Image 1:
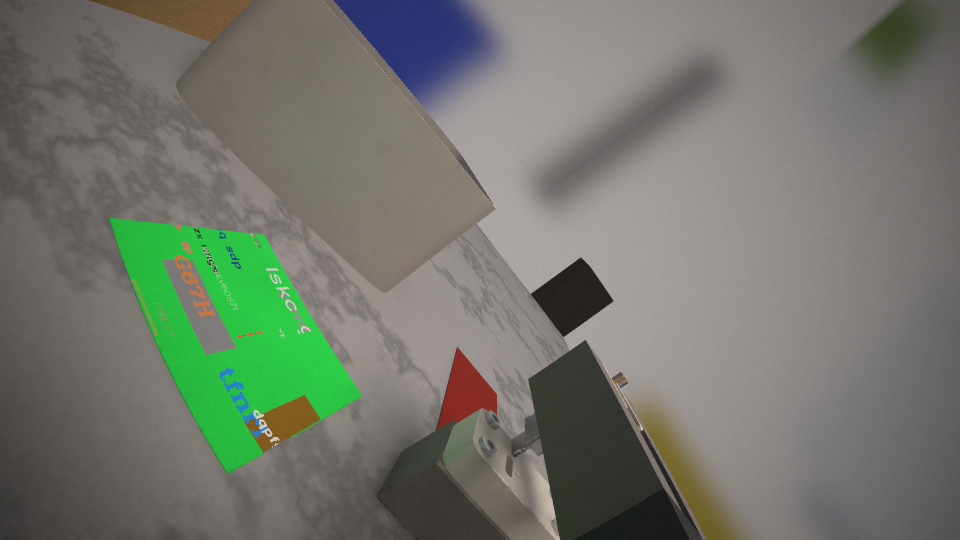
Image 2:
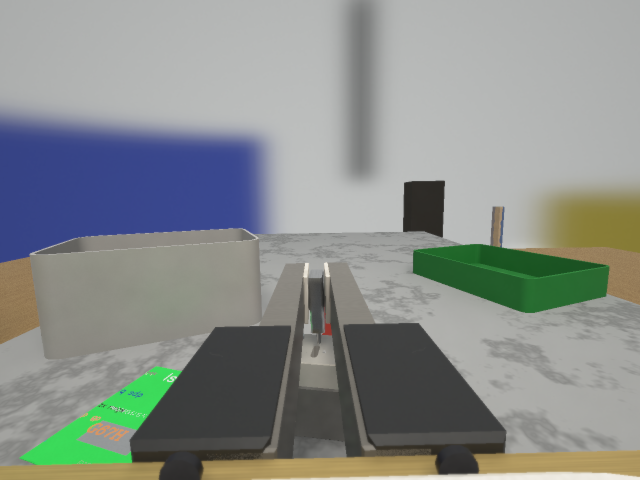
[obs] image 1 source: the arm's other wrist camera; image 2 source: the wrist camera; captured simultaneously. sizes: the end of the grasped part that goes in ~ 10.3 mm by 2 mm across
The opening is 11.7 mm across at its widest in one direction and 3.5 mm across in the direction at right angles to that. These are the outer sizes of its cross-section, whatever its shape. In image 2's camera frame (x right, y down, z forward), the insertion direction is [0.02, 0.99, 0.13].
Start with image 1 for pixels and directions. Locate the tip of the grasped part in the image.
[513, 448]

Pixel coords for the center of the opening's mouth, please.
[509, 465]

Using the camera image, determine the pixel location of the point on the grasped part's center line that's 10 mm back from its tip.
[536, 433]

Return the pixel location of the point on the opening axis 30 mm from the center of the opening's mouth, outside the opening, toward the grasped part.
[588, 416]

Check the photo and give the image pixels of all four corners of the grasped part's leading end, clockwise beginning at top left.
[511, 439], [514, 442], [514, 458], [511, 454]

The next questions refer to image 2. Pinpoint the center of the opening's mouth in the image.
[315, 351]

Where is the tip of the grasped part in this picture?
[319, 339]

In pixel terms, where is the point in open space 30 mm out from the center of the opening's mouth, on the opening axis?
[314, 294]

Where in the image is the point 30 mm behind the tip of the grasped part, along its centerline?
[316, 286]

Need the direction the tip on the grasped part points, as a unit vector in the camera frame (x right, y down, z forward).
[0.05, 0.99, 0.16]

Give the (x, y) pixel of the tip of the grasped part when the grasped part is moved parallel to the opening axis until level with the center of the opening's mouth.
[319, 340]

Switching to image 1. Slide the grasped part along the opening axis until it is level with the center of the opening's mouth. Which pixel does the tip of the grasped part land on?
[511, 449]

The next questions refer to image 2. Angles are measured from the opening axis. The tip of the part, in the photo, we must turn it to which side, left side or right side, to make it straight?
left

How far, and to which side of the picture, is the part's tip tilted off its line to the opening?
2° to the right

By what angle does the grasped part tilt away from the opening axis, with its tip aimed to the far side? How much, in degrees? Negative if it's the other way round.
1

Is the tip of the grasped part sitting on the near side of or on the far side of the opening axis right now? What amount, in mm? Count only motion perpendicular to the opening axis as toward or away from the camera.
Far side, 11.0 mm

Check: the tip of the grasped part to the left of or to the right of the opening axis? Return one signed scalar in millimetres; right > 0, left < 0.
2.2

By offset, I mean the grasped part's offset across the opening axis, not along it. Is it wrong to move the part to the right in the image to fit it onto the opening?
Yes
